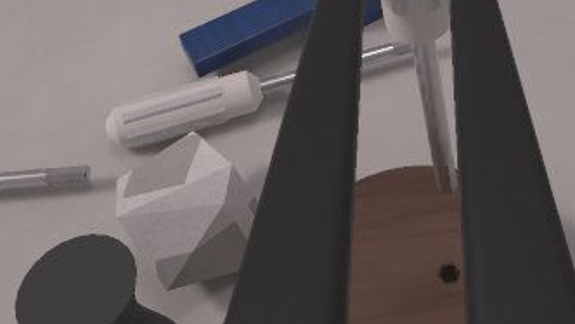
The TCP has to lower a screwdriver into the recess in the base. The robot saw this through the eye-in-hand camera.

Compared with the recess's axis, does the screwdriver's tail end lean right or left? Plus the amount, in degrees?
Left, 1°
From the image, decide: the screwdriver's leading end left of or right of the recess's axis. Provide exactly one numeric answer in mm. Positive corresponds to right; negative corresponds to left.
1.7
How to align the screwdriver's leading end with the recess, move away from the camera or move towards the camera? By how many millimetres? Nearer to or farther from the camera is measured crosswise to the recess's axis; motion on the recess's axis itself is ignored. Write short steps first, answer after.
Tip at (447, 186), recess at (450, 272)
Gap along the axis ≈ 24.3 mm
Pushed straight in, it lands at (456, 259)
Its miss has a component of 12.1 px away from the camera
Scale that way ≈ 4.5 px/mm
Offset = 12.1 / 4.5 = 2.7 mm
Answer: Towards, 2.7 mm
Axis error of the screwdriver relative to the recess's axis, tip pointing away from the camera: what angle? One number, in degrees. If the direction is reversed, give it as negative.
4
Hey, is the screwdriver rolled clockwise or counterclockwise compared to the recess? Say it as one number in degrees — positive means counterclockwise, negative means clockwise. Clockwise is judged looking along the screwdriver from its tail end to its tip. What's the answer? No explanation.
-7
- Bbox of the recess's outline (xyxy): [439, 263, 460, 281]
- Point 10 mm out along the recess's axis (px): (446, 243)
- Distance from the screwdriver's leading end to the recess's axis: 3.2 mm
